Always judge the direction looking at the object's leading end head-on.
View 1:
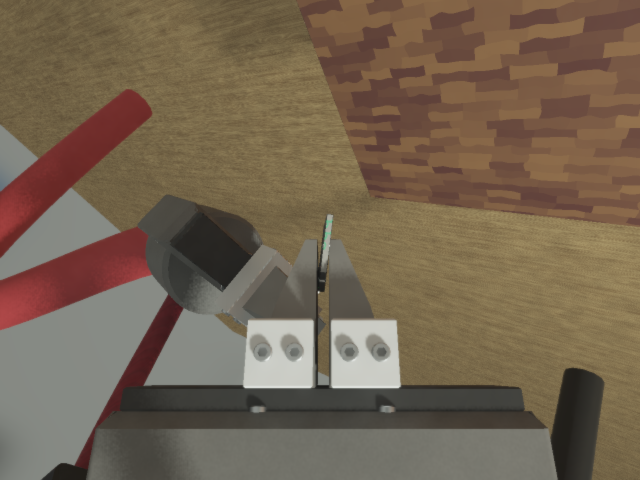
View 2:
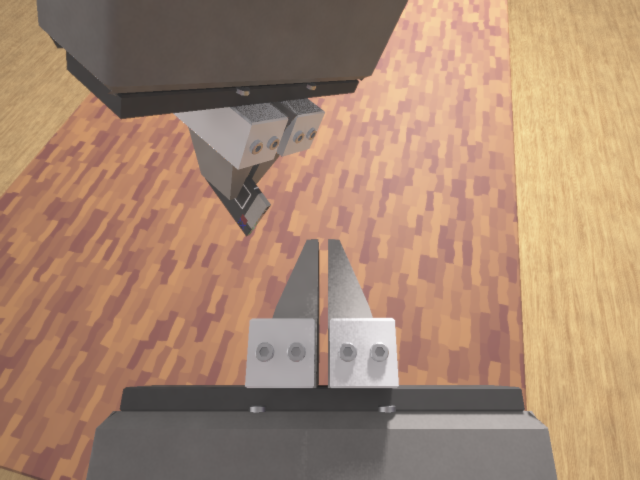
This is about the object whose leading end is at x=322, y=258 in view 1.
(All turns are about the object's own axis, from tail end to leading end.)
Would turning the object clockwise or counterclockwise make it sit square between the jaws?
clockwise
